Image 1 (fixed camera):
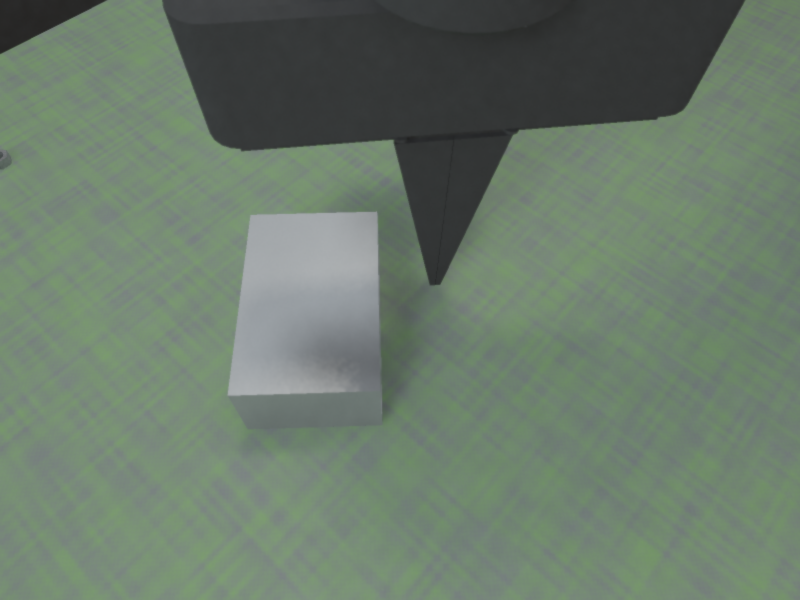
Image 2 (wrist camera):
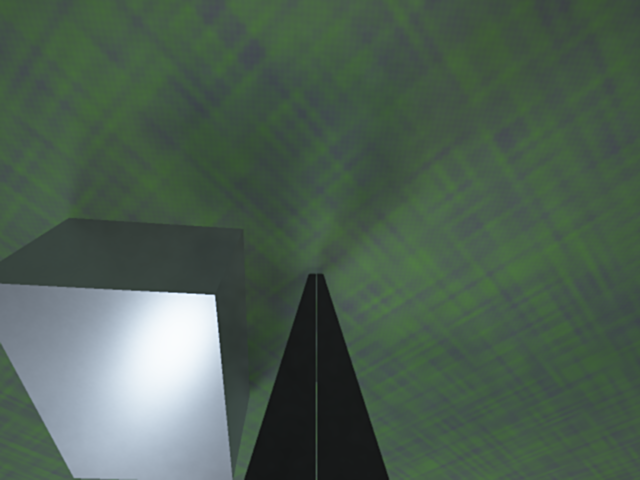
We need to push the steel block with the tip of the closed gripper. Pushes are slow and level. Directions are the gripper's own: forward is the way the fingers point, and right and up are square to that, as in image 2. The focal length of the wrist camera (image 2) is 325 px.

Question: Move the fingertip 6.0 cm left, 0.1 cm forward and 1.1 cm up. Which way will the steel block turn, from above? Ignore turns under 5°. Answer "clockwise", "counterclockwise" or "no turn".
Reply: counterclockwise
